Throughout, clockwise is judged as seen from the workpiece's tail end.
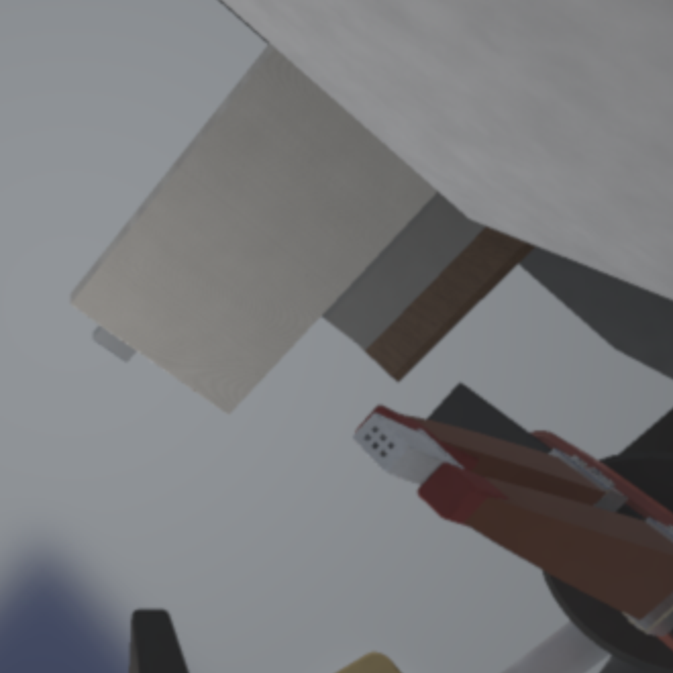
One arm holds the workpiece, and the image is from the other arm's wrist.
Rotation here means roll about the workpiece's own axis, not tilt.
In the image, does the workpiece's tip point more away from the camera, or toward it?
toward
